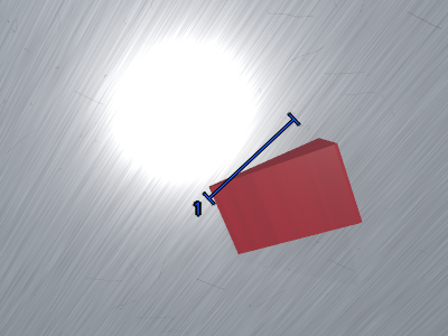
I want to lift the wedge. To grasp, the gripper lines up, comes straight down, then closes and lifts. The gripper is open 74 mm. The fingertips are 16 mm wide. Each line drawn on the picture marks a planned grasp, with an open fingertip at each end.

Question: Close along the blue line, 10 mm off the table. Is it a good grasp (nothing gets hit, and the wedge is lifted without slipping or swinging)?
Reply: No
